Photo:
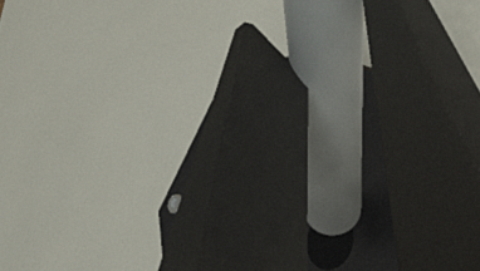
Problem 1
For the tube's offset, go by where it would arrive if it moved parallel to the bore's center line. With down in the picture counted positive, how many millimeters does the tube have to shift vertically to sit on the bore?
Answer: 6.5 mm
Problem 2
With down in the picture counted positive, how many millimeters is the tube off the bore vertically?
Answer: -6.5 mm
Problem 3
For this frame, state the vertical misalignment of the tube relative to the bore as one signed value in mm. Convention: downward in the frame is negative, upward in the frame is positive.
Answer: +6.5 mm
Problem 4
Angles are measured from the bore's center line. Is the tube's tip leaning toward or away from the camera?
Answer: It's leaning away from the camera.
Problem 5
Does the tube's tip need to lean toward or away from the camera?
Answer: It needs to lean toward the camera.
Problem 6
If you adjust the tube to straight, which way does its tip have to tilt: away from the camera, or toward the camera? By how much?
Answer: Toward the camera, 26 degrees
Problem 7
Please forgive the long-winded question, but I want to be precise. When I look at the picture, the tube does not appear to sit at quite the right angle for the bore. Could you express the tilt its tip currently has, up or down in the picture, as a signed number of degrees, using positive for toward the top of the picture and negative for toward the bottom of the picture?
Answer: -24°
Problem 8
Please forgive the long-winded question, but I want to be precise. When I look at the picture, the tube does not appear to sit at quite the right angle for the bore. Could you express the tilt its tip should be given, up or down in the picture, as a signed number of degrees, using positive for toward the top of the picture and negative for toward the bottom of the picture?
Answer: +24°
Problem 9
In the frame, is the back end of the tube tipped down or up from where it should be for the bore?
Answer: up
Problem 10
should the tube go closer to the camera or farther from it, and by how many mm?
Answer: farther from the camera, 3.0 mm
